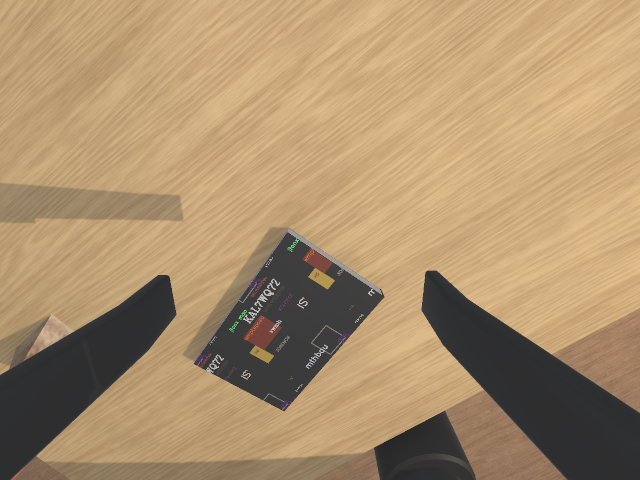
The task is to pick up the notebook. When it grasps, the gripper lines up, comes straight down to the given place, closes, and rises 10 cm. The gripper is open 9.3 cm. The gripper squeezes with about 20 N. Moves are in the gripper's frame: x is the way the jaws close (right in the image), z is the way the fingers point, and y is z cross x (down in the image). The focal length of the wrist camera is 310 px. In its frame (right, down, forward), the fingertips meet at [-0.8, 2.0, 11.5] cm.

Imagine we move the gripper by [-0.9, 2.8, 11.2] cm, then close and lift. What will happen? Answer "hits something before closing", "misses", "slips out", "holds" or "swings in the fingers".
slips out
